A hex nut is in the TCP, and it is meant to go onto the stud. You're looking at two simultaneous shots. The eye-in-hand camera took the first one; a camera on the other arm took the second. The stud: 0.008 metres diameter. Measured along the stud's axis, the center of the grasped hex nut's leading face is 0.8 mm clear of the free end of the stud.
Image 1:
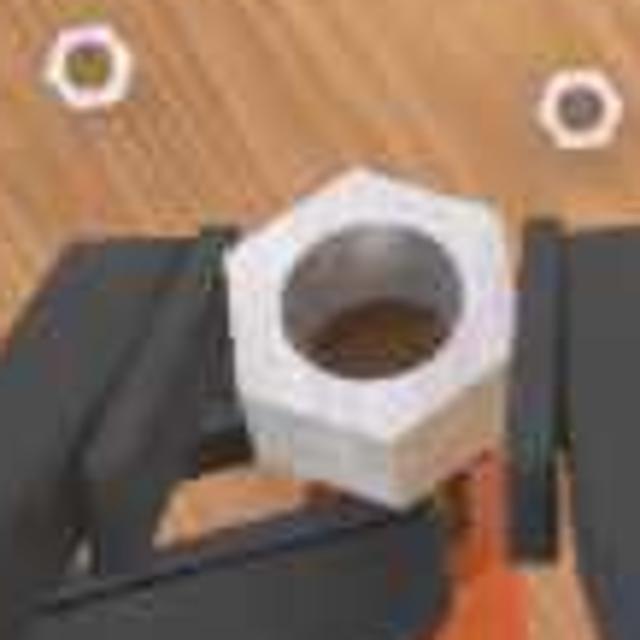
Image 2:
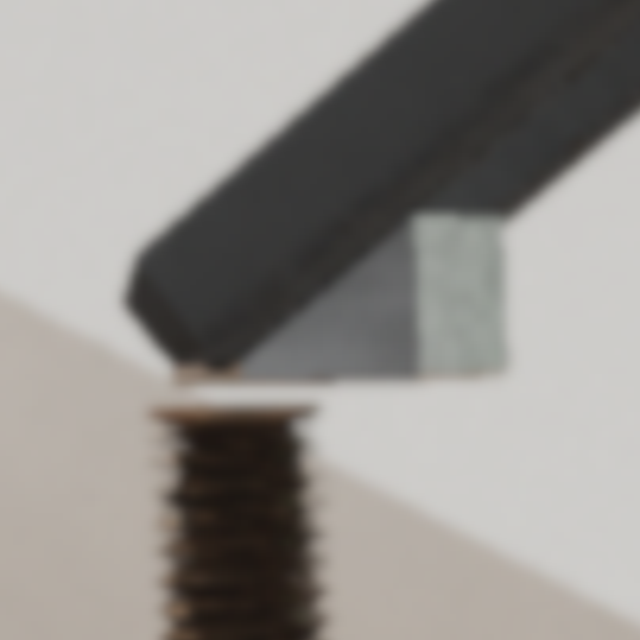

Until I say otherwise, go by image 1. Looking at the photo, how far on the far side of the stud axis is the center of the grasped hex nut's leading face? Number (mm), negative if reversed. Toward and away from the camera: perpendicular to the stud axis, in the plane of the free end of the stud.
-5
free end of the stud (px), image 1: [369, 303]
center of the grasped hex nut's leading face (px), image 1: [385, 374]
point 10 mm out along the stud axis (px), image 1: [348, 187]
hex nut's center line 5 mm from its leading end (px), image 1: [375, 320]
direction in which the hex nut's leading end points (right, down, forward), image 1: [0.00, 0.58, 0.82]
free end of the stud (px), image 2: [234, 403]
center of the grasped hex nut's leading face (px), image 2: [340, 382]
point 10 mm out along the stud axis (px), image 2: [224, 171]
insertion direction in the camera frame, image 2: [0.03, 0.99, 0.13]
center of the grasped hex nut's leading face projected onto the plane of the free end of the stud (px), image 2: [341, 400]
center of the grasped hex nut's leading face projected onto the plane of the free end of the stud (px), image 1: [387, 383]
